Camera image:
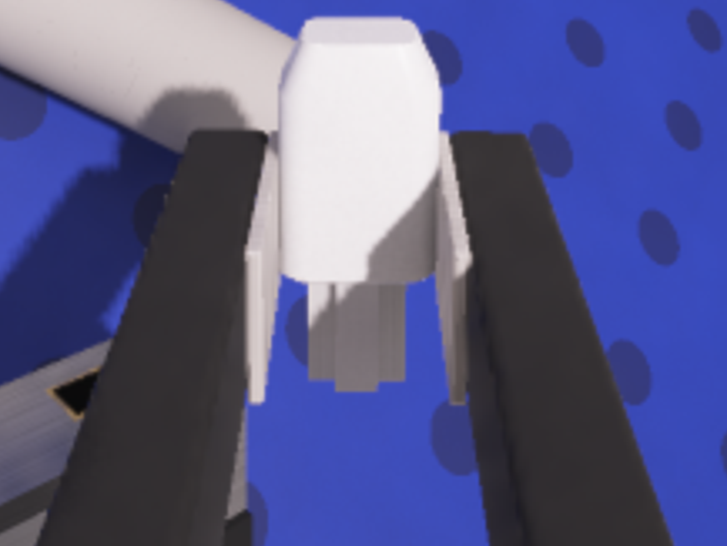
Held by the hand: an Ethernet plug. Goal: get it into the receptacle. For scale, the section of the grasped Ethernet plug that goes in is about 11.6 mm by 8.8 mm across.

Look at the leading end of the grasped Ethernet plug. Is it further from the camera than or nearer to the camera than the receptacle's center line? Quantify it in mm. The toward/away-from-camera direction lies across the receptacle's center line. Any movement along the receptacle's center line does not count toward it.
nearer, 10.0 mm

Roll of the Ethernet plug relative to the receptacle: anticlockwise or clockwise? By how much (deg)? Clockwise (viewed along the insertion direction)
clockwise, 42°

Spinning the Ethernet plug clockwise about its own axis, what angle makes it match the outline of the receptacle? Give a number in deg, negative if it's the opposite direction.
-42
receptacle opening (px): [105, 384]
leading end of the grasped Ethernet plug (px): [356, 365]
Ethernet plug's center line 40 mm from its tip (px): [359, 58]
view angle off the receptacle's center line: 56°
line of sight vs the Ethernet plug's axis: 56°
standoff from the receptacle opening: 7.0 mm
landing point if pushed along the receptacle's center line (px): [356, 416]
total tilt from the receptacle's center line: 0°
